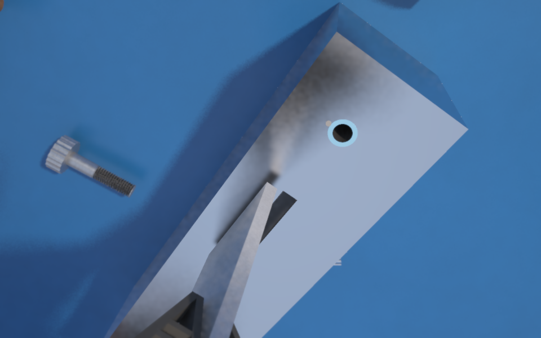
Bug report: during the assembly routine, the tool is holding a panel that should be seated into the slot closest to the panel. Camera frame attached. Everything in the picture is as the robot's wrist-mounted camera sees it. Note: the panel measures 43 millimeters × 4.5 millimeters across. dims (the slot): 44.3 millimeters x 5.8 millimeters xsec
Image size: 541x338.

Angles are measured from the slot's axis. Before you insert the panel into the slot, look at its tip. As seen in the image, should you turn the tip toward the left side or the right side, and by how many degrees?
The left side, 2 degrees

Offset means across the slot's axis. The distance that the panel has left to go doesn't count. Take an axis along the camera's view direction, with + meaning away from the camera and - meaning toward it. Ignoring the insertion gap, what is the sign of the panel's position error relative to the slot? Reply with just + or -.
-

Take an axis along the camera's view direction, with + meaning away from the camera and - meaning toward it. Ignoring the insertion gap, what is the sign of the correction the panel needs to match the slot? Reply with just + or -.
+

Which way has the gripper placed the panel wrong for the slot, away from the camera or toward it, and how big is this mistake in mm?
Toward the camera, 5.7 mm.

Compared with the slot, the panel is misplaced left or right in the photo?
Left

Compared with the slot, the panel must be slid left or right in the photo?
Right

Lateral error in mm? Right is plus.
-7.4 mm
